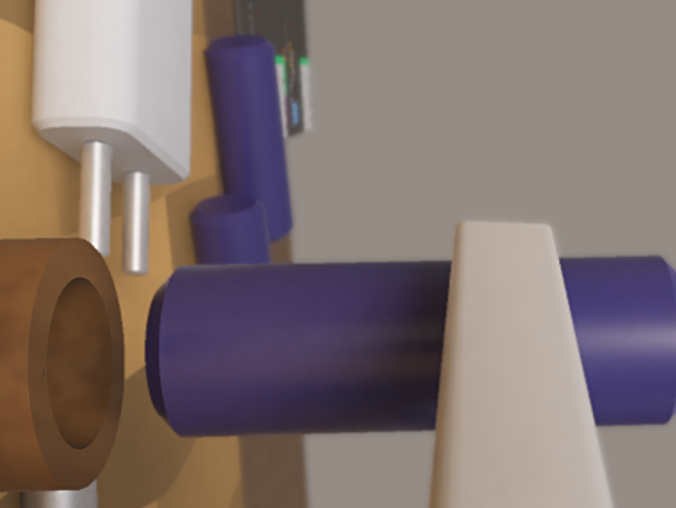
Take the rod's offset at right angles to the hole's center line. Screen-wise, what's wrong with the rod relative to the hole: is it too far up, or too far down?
It's too far up on the screen.
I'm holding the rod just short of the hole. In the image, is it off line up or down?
up
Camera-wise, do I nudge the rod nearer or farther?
farther
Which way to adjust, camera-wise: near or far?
Far.
